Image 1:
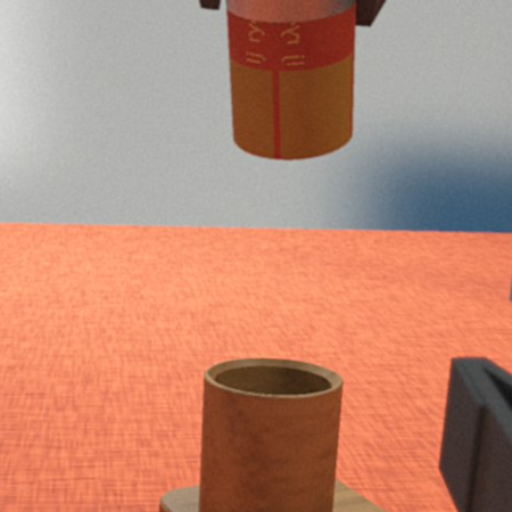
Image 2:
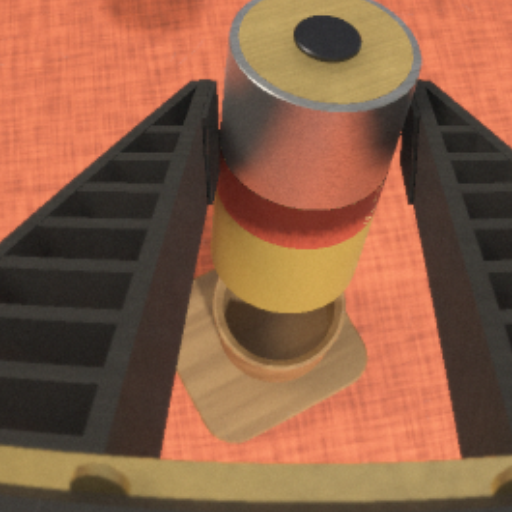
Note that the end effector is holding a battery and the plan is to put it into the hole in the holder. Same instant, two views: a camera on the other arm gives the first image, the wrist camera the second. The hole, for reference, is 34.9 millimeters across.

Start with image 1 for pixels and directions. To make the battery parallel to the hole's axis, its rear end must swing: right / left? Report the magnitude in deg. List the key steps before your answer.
Leading end at [292, 134]
30 mm back along its center line: [291, 25]
If it were straight, that would be at [299, 19]
The difference has a component of 8.2 px left
At about 3.82 px/mm, that's 8.2 / 3.82 = 2.1 mm
Its rear end leans asin(2.1 / 30) = 4° that way, so its leading end points right
Final answer: Right, 4 degrees
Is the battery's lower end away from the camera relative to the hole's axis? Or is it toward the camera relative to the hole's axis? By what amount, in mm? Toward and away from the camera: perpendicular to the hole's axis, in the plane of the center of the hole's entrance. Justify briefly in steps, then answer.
Leading end at [292, 134], hole at [273, 375]
Gap along the axis ≈ 69.2 mm
Pushed straight in, it lands at [277, 375]
Its miss has a component of 0.7 px away from the camera
Scale that way ≈ 0.94 px/mm
Offset = 0.7 / 0.94 = 0.7 mm
Final answer: Away, 0.7 mm
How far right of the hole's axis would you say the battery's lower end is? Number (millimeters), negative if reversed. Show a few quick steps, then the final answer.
Leading end at [292, 134], hole at [273, 375]
Gap along the axis ≈ 69.2 mm
Pushed straight in, it lands at [277, 375]
Its miss has a component of 4.4 px right
Scale that way ≈ 3.38 px/mm
Offset = 4.4 / 3.38 = 1.3 mm
Final answer: 1.3
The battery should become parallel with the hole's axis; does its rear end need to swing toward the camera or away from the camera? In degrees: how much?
Away, 21 degrees
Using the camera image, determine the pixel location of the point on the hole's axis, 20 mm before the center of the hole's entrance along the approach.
[277, 309]
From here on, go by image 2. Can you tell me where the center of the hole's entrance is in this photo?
[279, 304]
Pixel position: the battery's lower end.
[284, 251]
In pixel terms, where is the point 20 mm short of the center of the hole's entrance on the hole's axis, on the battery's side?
[281, 291]
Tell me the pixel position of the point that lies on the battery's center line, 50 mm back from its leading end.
[317, 88]
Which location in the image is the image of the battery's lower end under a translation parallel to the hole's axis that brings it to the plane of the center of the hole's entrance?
[275, 306]
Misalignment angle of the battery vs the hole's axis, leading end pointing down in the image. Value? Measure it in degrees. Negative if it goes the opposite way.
21
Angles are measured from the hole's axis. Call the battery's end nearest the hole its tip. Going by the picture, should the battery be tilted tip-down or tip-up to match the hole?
tip-up
